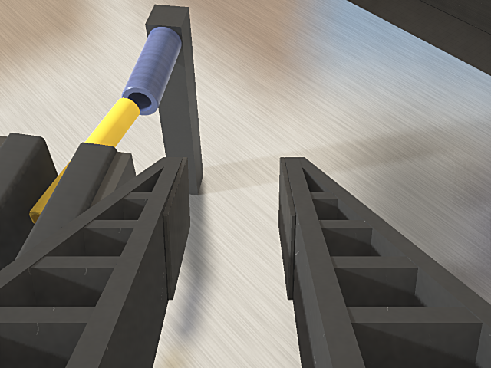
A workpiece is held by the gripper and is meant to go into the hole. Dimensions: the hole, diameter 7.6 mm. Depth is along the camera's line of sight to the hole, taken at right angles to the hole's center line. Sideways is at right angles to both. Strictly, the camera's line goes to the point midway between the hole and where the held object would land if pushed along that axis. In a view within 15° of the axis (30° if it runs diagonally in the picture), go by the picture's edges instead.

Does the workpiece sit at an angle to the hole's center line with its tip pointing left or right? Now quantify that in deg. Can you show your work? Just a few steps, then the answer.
Tip at (128, 107)
10 mm back along its center line: (111, 129)
If it were straight, that would be at (118, 130)
The difference has a component of 6.6 px left
At about 3.61 px/mm, that's 6.6 / 3.61 = 1.8 mm
Its rear end leans asin(1.8 / 10) = 10° that way, so its tip points right
=> Right, 10 degrees
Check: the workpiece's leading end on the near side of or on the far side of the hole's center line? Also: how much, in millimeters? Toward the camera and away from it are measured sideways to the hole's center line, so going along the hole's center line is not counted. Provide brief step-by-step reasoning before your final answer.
Tip at (128, 107), hole at (139, 101)
Gap along the axis ≈ 6.7 mm
Pushed straight in, it lands at (134, 93)
Its miss has a component of 5.5 px to the near side
Scale that way ≈ 2.34 px/mm
Offset = 5.5 / 2.34 = 2.4 mm
=> Near side, 2.4 mm
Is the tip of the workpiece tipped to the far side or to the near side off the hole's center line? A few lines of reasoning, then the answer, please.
Tip at (128, 107)
10 mm back along its center line: (111, 129)
If it were straight, that would be at (118, 130)
The difference has a component of 2.3 px to the far side
At about 2.35 px/mm, that's 2.3 / 2.35 = 1.0 mm
Its rear end leans asin(1.0 / 10) = 6° that way, so its tip points to the near side
=> Near side
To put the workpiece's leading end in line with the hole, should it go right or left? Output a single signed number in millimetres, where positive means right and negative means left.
+2.3
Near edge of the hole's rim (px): (143, 93)
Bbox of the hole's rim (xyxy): [127, 92, 151, 111]
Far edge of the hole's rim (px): (136, 109)
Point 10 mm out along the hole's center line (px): (130, 123)
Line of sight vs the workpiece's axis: 52 degrees
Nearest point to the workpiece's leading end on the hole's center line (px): (133, 116)
